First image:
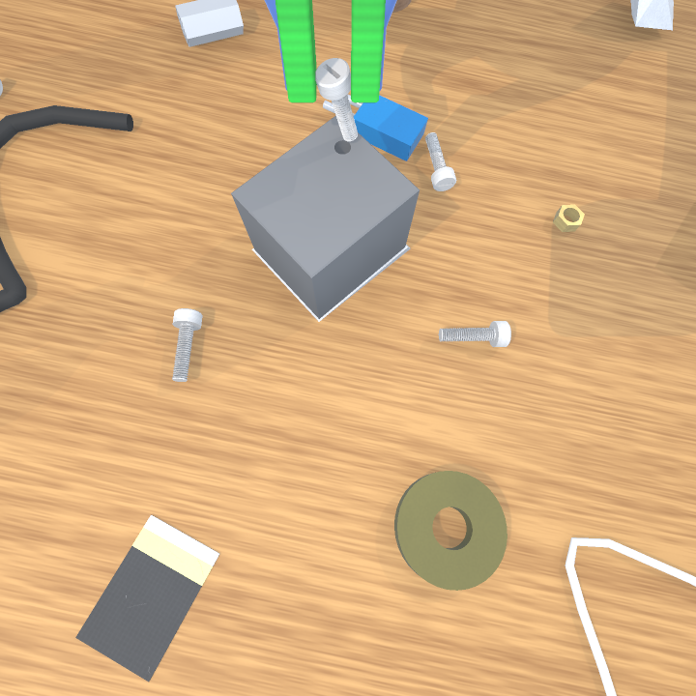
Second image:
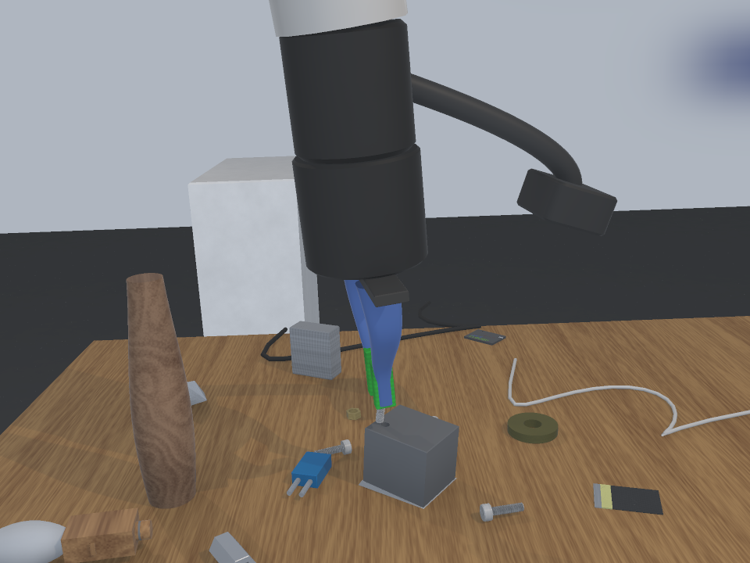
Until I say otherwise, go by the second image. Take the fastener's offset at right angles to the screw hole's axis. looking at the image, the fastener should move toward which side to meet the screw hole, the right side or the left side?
the right side

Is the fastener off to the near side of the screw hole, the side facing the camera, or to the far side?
far

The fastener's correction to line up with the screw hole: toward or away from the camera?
Toward

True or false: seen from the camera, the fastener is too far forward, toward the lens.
False

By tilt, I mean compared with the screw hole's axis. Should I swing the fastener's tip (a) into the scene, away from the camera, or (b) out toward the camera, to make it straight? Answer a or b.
b

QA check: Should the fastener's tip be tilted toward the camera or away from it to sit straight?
The tip should be tilted 11.6° toward the camera.

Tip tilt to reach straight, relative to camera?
11.6° toward the camera.
